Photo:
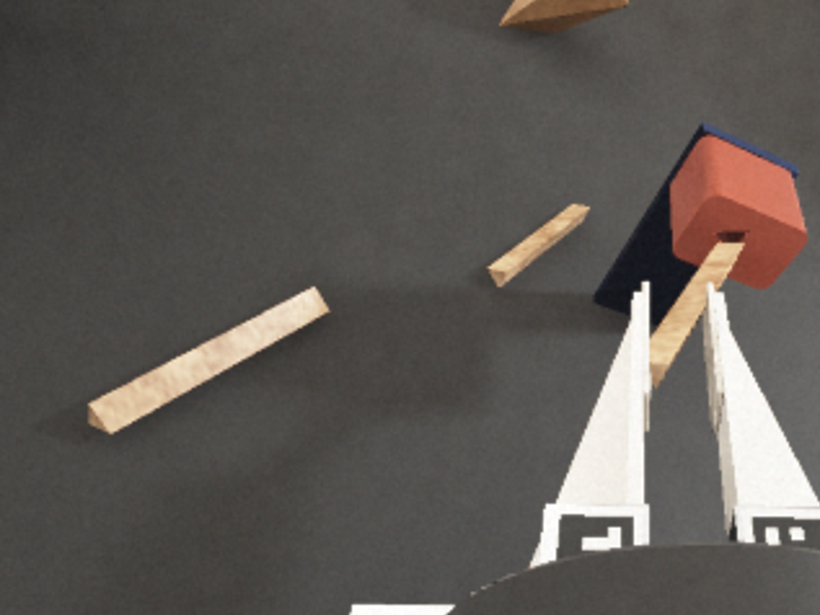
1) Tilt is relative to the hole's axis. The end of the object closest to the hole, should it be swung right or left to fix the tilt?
It should be swung left.

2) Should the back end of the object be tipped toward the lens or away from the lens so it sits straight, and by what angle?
Away from the lens, 16°
